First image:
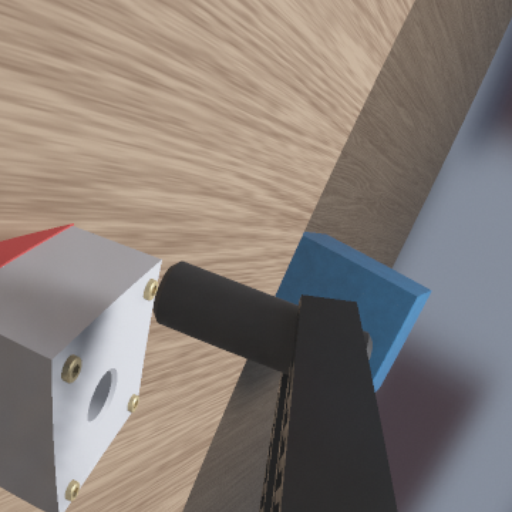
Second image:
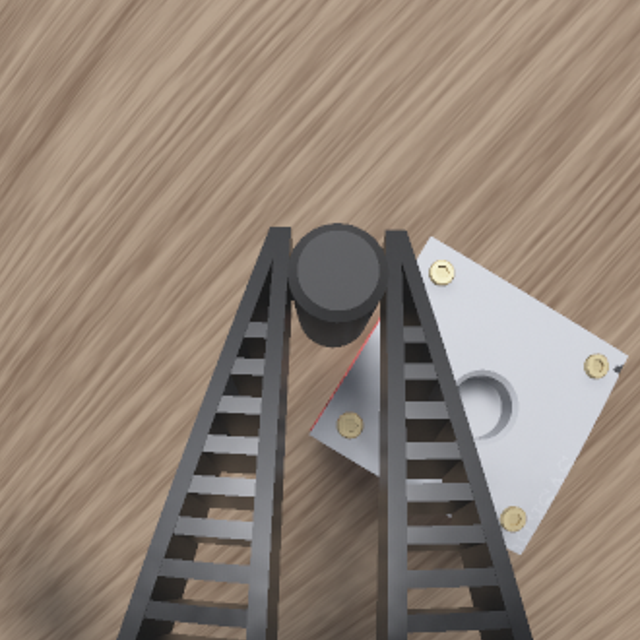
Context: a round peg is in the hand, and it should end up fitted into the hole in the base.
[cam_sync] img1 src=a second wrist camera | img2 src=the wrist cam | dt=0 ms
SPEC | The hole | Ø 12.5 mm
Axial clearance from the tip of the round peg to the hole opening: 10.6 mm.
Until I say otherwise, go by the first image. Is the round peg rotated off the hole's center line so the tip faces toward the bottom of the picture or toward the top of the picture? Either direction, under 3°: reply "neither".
neither

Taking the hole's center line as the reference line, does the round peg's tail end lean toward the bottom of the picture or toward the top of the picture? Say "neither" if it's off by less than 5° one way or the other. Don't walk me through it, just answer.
neither

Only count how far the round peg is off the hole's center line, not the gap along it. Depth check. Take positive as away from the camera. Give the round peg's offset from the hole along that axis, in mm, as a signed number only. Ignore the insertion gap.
-21.8

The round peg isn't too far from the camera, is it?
No, it isn't.

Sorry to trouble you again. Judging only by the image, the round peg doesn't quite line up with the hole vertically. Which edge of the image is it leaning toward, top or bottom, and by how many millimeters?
Top, 25.0 mm
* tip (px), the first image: (165, 290)
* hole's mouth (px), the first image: (102, 397)
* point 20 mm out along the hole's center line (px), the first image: (182, 432)
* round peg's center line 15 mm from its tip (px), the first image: (240, 319)
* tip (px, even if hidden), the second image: (332, 313)
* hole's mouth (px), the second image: (482, 407)
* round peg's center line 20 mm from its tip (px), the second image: (335, 295)
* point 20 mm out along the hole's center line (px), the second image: (510, 407)
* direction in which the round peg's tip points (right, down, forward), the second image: [-0.02, 0.25, 0.97]
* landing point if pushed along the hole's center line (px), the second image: (332, 321)
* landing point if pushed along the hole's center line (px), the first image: (115, 270)

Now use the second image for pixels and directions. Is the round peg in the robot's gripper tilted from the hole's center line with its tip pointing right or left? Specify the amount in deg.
1° left
